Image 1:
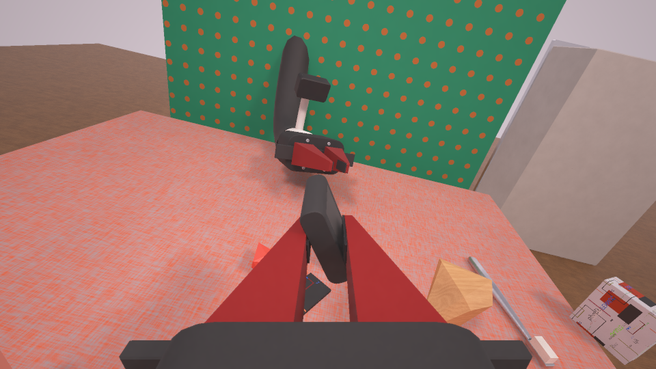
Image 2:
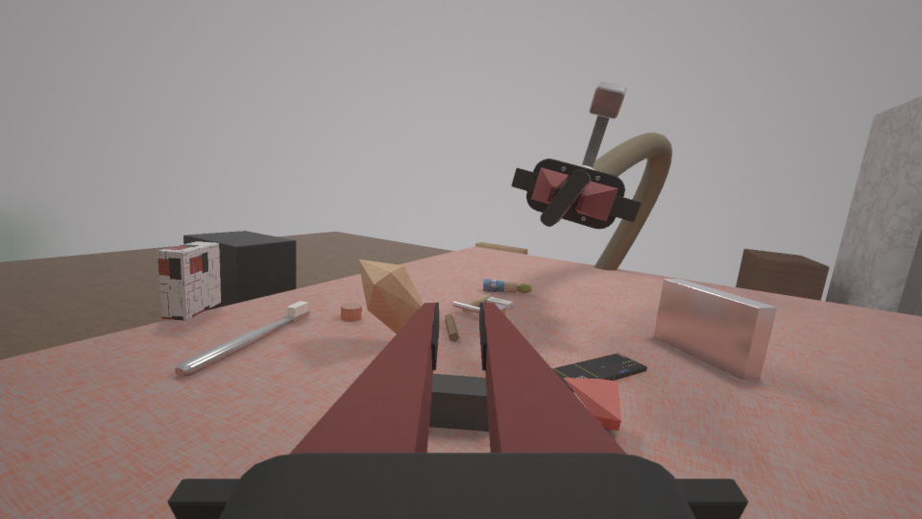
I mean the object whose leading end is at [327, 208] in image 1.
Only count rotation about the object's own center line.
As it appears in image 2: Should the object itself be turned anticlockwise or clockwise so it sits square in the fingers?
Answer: anticlockwise
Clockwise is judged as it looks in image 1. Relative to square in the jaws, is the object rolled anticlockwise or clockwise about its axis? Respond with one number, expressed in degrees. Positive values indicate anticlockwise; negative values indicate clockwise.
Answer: 20
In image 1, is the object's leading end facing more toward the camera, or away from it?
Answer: away
